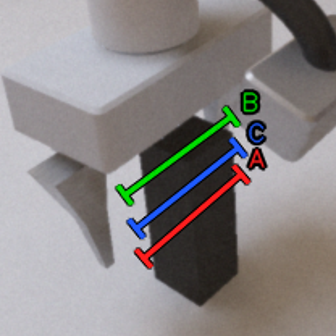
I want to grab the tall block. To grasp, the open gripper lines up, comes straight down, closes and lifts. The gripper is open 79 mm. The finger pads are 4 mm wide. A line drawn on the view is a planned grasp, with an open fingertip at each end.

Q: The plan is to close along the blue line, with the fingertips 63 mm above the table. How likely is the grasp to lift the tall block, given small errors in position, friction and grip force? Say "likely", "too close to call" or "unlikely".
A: likely
